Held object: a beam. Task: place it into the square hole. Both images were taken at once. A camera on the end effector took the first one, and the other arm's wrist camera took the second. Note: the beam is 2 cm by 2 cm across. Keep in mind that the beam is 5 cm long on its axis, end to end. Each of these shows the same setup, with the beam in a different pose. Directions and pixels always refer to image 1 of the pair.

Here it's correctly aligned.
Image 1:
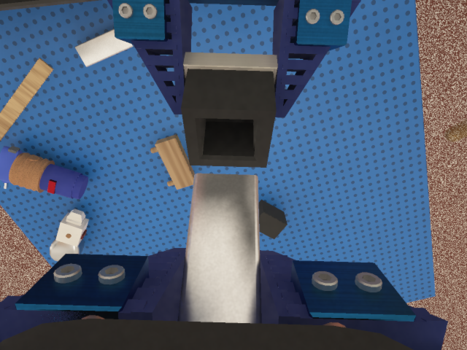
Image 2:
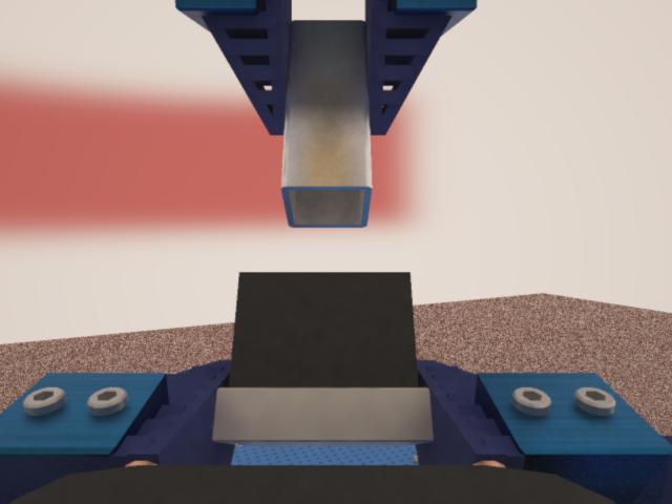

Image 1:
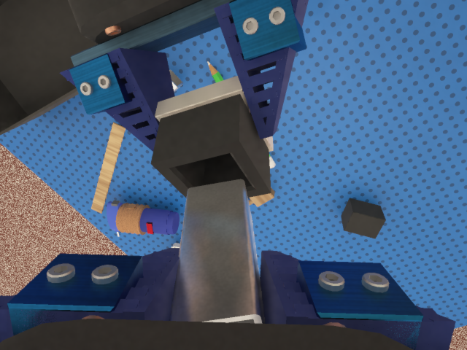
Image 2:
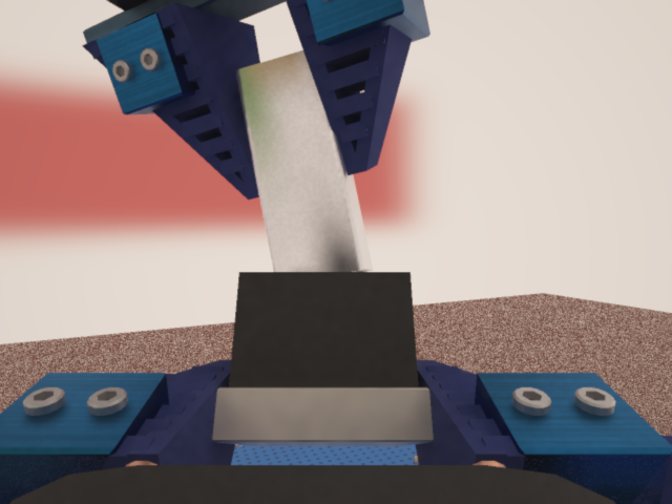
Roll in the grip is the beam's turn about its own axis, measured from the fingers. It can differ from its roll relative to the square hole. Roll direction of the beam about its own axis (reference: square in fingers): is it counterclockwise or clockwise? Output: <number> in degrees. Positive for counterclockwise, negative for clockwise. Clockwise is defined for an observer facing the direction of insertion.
12
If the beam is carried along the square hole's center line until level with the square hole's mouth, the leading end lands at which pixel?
(221, 189)

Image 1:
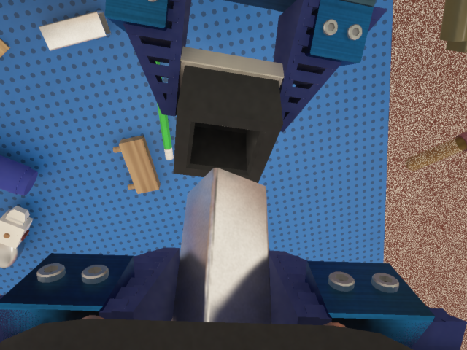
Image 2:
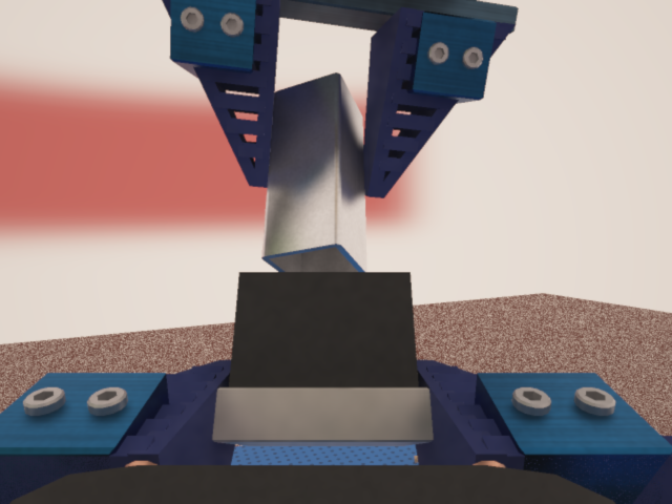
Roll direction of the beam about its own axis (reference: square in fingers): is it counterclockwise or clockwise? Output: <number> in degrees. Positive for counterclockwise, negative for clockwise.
-31
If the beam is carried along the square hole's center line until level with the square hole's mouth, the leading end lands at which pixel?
(226, 166)

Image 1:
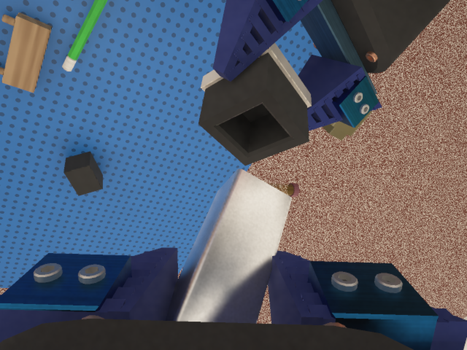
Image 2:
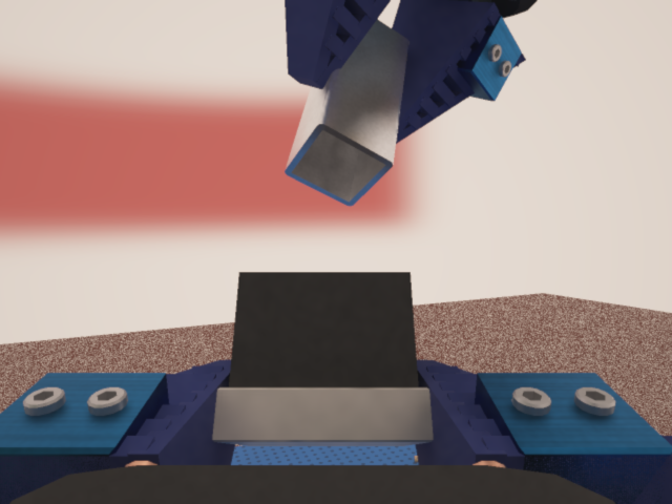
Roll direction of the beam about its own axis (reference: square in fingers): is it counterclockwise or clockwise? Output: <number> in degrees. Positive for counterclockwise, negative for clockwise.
-23
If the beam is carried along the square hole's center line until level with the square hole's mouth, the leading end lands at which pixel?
(256, 126)

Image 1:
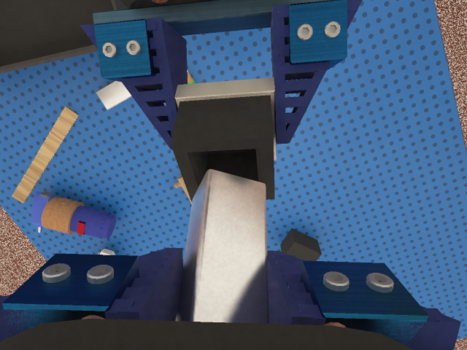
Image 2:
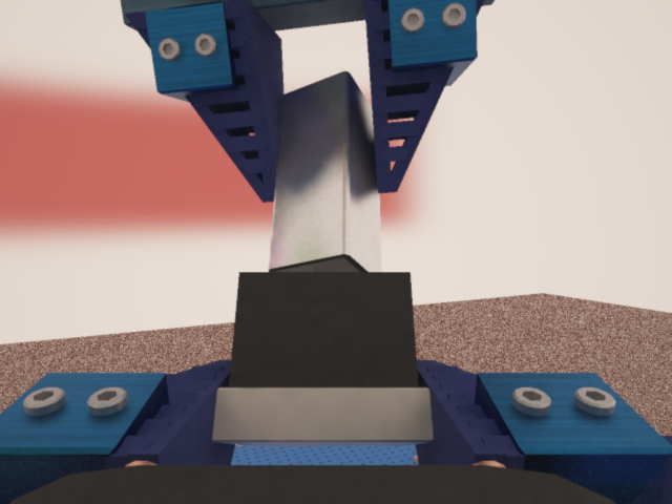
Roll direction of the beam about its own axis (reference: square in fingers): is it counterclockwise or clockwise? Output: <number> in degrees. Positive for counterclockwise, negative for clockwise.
-20
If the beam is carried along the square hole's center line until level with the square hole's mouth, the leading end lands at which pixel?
(228, 179)
